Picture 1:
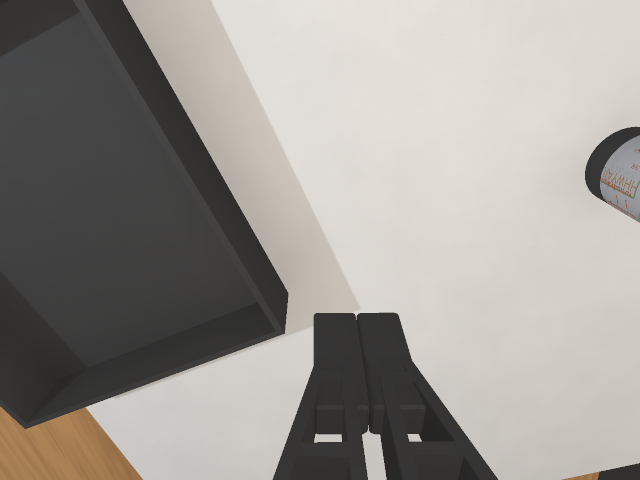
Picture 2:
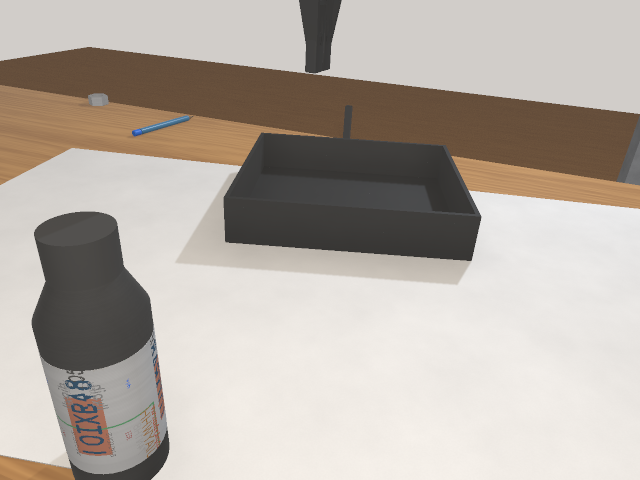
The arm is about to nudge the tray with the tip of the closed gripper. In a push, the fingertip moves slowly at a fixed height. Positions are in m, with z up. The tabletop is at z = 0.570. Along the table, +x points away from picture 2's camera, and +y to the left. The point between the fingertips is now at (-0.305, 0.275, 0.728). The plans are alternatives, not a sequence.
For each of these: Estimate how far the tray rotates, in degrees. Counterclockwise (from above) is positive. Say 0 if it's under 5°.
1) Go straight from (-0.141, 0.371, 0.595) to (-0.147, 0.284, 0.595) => 0
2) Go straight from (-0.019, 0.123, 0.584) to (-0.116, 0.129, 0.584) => -19
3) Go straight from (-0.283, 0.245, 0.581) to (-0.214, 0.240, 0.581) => 0
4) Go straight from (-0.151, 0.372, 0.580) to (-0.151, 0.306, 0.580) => 0
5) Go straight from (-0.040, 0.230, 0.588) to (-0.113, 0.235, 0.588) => 0
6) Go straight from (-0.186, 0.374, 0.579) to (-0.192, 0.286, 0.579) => 11
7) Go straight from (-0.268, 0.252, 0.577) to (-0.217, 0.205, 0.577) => 17
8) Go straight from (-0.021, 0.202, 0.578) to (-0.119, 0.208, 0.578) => -12
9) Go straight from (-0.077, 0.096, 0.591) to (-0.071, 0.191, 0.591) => 19
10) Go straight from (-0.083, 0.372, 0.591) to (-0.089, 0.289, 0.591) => -14
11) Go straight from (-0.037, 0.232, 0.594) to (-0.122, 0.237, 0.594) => 0
